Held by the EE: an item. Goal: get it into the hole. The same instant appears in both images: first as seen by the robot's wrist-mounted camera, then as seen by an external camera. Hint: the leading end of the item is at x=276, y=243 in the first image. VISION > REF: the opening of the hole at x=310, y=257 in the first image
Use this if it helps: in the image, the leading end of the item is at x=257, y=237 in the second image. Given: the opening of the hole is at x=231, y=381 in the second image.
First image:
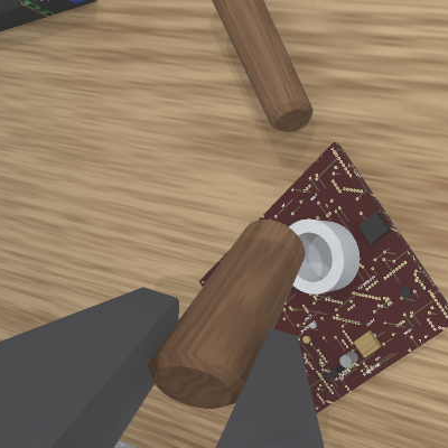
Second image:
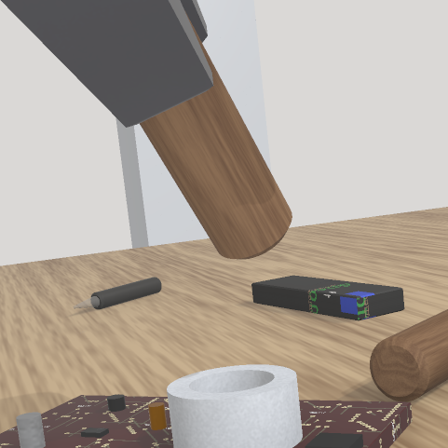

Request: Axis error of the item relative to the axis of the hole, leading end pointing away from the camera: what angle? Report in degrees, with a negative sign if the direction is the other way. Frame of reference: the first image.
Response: 14
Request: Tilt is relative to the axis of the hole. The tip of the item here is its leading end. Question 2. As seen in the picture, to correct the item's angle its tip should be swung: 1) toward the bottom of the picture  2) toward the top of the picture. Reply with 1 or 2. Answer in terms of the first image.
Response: 1
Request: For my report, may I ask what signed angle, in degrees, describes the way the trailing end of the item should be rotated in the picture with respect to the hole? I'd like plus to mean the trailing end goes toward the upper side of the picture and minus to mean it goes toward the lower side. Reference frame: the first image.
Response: +31°
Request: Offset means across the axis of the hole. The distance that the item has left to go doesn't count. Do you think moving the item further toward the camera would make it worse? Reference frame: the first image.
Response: Yes
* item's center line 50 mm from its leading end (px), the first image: x=206, y=368
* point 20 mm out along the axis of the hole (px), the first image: x=278, y=259
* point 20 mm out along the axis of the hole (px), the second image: x=222, y=296
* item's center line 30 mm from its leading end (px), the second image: x=194, y=125
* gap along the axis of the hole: 33.2 mm
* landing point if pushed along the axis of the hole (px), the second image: x=273, y=383
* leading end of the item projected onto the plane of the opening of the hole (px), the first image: x=331, y=244
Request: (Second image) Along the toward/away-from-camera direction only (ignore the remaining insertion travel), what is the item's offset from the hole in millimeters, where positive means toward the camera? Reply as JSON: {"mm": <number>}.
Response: {"mm": 6.3}
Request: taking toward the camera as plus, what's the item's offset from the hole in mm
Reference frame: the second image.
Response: +6.3 mm
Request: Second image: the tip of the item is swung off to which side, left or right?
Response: right
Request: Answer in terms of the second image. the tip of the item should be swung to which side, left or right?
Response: left
